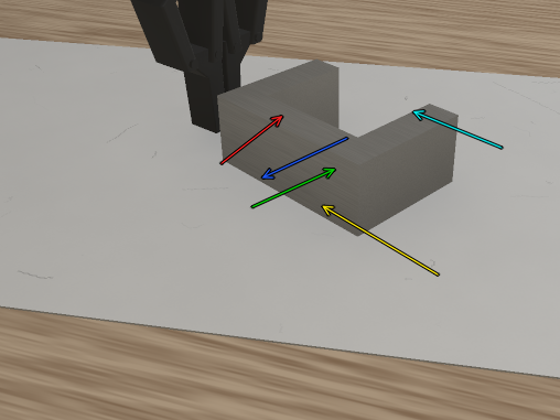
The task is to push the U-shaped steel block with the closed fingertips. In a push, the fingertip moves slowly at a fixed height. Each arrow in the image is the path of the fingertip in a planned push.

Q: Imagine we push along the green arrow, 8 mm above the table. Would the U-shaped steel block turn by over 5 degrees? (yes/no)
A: yes
